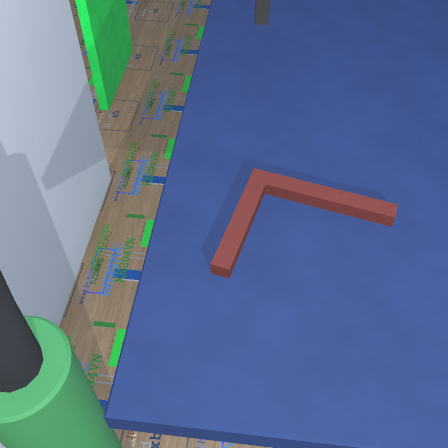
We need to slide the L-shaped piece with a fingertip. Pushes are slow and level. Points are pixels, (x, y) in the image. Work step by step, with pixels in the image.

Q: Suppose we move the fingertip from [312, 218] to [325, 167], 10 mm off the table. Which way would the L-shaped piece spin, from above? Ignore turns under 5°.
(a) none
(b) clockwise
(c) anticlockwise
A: Center of mass: [287, 209]
Looking along the push, its line passes 27 mm right of the center of mass.
Pushing on the right turns it counterclockwise.
Answer: c
